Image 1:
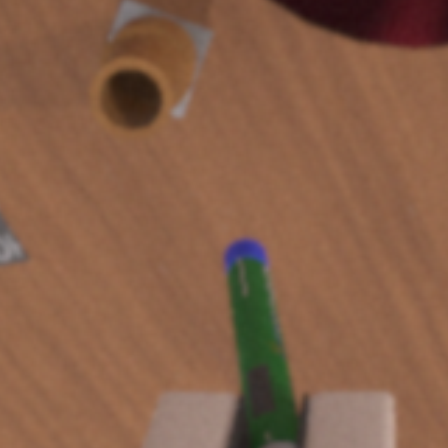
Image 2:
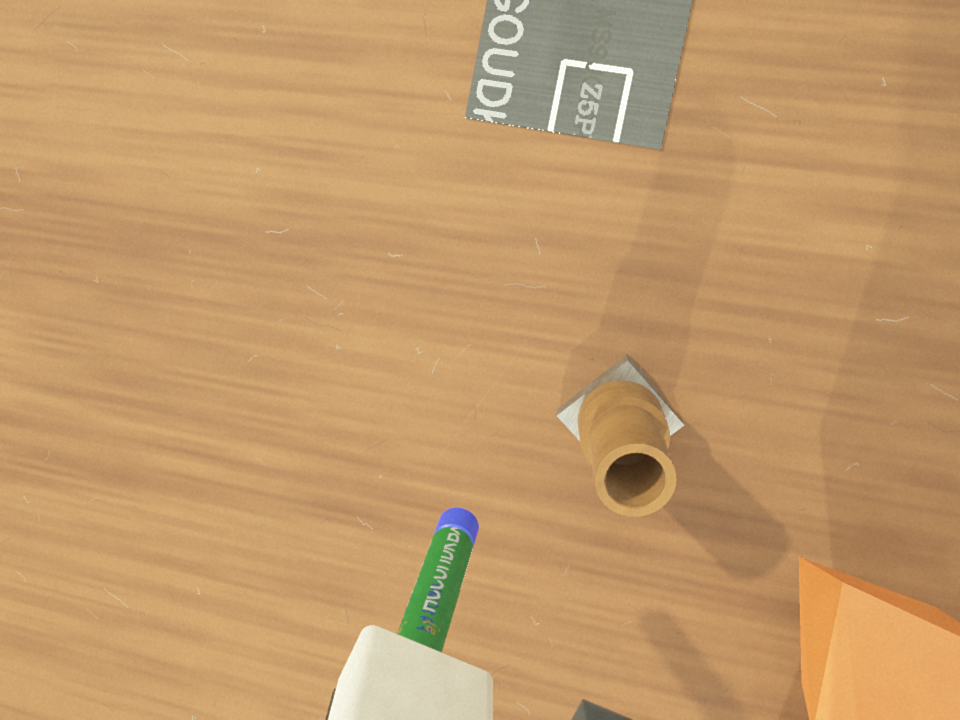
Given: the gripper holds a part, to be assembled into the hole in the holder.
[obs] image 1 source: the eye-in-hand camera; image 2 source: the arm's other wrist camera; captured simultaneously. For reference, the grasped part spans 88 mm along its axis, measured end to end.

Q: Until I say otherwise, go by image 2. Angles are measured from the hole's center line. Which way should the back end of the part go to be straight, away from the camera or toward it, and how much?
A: Toward the camera, 3.5 degrees.
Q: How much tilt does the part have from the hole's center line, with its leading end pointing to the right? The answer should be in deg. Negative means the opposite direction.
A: +7.5
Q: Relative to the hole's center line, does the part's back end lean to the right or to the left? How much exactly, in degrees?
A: 7.5 degrees left
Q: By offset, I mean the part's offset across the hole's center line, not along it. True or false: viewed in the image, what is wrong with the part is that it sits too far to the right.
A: False
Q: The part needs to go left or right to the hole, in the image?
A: Right
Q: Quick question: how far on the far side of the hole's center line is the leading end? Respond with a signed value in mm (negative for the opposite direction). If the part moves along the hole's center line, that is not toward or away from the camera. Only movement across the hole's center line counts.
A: +3.6
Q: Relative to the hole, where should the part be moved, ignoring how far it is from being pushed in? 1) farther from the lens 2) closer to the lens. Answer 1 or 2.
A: 2
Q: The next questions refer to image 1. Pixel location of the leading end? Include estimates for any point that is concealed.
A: [244, 254]
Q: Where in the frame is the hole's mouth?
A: [130, 99]
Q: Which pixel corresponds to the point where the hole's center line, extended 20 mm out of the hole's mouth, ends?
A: [115, 127]
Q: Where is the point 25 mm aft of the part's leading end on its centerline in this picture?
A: [254, 316]
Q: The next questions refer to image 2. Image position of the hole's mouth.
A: [635, 480]
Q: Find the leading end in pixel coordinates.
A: [459, 522]
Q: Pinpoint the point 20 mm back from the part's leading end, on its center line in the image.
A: [442, 575]
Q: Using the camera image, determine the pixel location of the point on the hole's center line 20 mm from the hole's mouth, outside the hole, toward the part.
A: [646, 523]
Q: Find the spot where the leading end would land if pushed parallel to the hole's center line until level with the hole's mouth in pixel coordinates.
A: [461, 503]
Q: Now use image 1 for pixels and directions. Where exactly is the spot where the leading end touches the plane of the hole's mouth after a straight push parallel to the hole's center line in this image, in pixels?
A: [246, 237]
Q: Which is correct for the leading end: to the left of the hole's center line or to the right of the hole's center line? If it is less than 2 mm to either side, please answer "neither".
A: right
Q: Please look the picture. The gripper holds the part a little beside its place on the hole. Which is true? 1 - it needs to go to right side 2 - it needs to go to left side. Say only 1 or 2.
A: 2
